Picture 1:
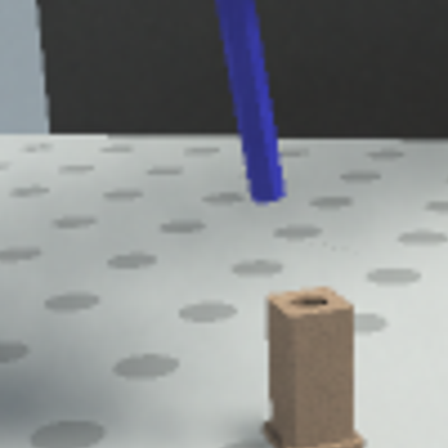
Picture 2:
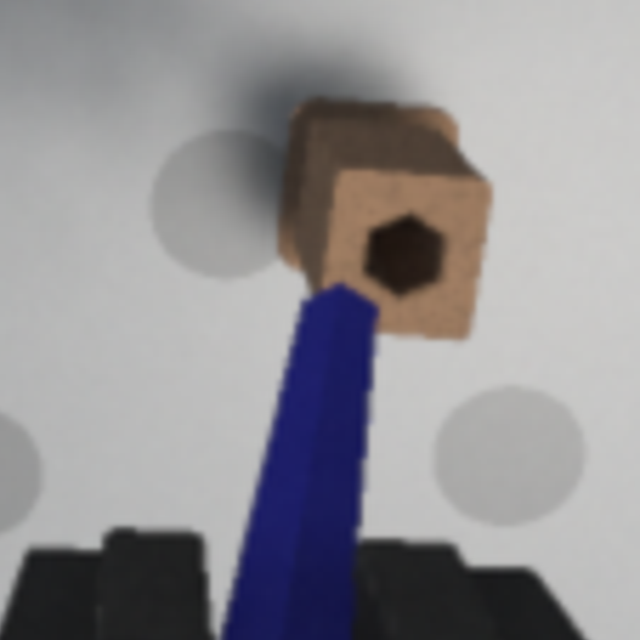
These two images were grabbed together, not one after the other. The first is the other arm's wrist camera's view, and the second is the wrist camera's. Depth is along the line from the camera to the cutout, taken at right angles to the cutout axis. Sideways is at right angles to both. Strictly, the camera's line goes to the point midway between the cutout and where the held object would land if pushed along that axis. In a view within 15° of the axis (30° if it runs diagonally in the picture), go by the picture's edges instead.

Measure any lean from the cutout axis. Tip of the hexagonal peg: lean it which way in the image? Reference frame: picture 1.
Left
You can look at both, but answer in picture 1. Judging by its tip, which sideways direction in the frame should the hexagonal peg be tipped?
Left
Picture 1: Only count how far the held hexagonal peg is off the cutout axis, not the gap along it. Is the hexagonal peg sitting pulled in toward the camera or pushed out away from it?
Pulled in toward the camera, 4 mm.
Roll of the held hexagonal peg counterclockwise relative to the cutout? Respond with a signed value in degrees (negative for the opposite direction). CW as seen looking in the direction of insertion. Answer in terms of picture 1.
4
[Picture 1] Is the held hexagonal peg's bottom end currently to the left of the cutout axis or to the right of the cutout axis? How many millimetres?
8 mm left
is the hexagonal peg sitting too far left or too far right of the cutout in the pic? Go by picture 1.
too far left
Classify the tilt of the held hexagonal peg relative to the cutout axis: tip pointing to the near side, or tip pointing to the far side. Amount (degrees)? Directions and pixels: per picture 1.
4° to the far side
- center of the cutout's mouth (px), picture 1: (309, 300)
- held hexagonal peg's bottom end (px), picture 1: (268, 198)
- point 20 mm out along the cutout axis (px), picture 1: (307, 213)
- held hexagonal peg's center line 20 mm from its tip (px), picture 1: (253, 107)
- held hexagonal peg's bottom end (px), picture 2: (338, 323)
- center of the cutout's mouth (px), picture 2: (404, 256)
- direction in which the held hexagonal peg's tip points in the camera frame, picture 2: [0.25, -0.28, 0.93]
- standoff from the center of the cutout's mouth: 25 mm
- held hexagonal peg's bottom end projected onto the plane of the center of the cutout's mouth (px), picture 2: (313, 256)
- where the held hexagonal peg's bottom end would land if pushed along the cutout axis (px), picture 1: (272, 307)
